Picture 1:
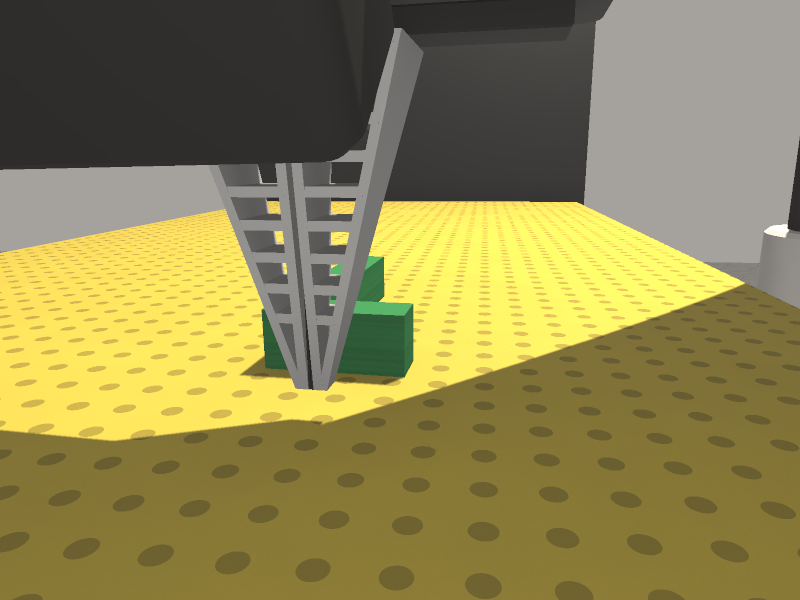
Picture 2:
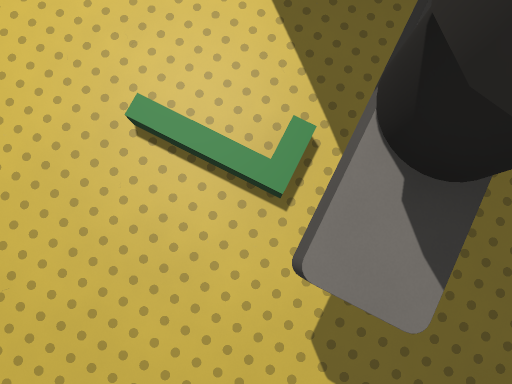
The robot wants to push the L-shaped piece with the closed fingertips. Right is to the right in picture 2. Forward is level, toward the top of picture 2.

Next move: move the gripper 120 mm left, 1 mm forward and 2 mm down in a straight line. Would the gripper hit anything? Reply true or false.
true
